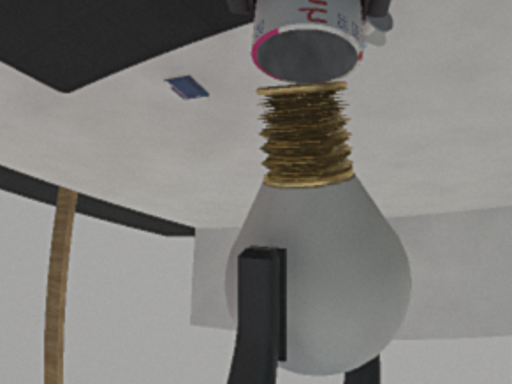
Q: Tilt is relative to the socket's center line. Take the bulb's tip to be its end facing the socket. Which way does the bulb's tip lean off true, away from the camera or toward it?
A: Toward

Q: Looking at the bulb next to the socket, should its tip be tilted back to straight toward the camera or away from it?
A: Its tip should be tilted back away from the camera.

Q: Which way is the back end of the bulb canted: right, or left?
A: It's canted right.

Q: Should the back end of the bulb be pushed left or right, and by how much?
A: Left, 6°

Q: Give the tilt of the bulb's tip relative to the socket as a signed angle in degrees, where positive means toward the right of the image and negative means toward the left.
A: -6°

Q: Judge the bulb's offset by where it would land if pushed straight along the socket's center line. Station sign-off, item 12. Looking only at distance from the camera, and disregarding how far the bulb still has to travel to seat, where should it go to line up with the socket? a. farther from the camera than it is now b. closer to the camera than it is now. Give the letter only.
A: b

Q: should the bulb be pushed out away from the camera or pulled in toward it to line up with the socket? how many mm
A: pulled in toward the camera, 3.7 mm

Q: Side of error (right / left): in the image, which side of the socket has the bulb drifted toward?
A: Left

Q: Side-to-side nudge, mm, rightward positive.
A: 1.3 mm
